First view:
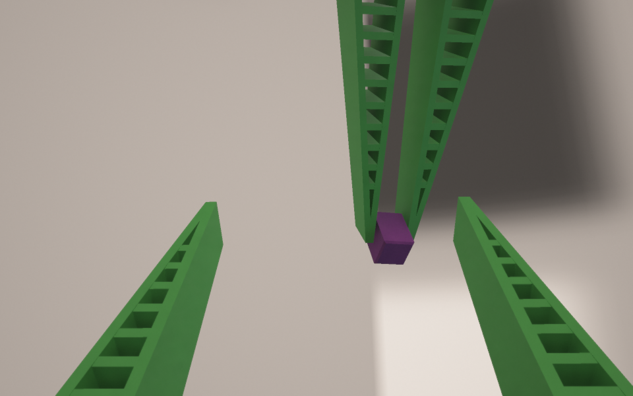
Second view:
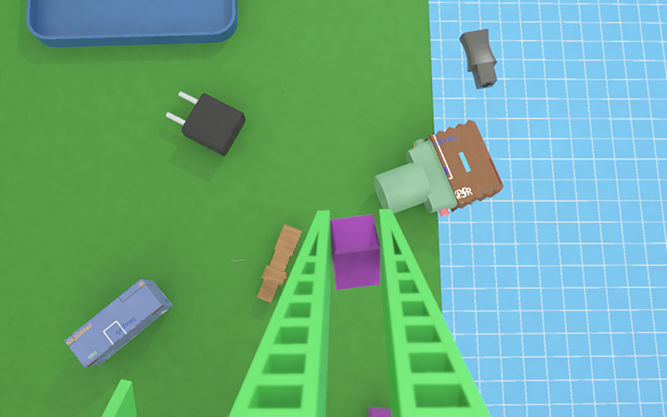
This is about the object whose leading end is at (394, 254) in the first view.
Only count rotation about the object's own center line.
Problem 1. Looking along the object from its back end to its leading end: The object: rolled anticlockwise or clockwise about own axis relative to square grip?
anticlockwise
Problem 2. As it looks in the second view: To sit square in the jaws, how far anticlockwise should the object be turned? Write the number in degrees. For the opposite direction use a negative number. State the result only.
-8
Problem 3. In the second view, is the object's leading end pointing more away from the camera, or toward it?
away
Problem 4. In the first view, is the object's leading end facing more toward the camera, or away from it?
toward
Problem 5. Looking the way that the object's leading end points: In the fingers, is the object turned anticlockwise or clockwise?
anticlockwise
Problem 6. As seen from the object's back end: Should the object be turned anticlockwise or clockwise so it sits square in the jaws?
clockwise
